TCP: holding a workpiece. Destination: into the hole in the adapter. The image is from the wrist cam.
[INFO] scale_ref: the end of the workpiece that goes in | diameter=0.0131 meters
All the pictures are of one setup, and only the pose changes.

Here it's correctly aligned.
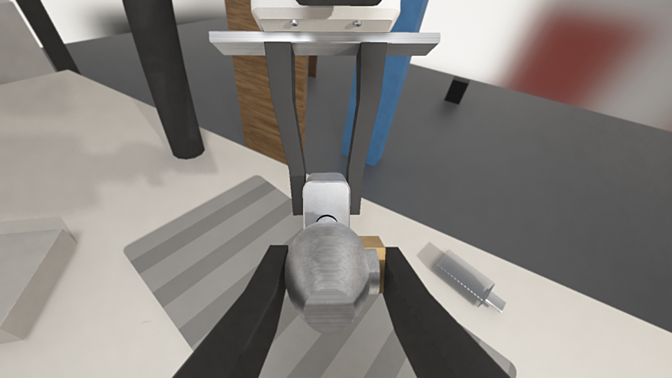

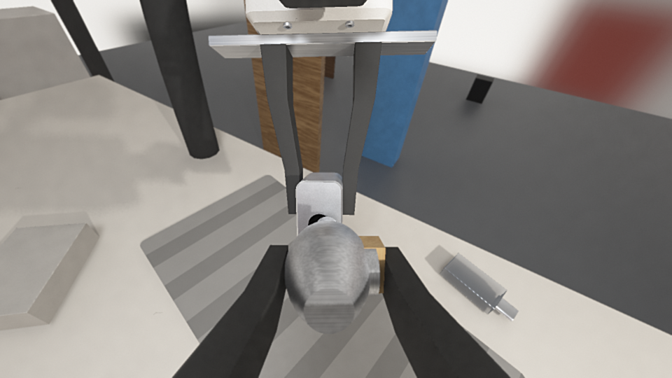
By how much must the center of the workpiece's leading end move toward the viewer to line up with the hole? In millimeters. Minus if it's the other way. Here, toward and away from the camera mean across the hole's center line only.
-1.1
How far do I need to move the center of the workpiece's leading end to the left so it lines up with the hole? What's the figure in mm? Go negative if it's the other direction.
4.7
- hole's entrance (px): (319,224)
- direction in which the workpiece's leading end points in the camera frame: [-0.02, -0.18, 0.98]

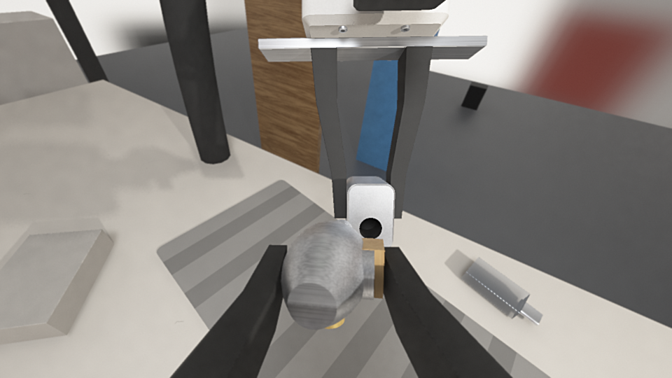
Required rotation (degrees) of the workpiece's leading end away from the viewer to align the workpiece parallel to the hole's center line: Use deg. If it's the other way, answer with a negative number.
-2.5
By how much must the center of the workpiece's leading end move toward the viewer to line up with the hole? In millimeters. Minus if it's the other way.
-4.0
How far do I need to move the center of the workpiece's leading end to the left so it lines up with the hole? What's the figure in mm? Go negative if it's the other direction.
-16.7
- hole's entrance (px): (370,228)
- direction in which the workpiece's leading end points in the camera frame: [0.17, -0.14, 0.98]

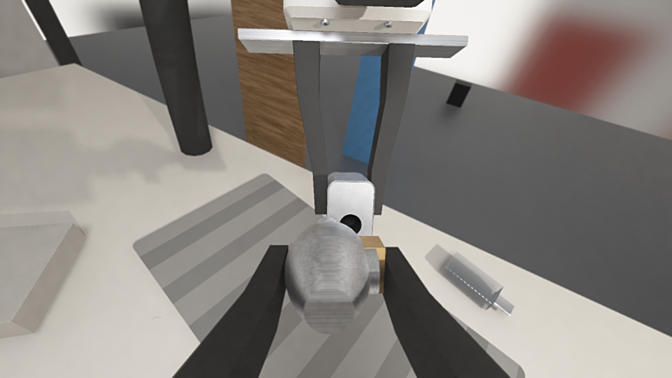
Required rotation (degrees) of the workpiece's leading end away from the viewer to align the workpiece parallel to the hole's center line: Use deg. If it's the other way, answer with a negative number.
0.0
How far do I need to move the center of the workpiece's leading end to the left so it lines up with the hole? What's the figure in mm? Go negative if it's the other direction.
-13.9
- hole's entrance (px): (350,225)
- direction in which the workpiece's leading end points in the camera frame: [-0.02, -0.18, 0.98]
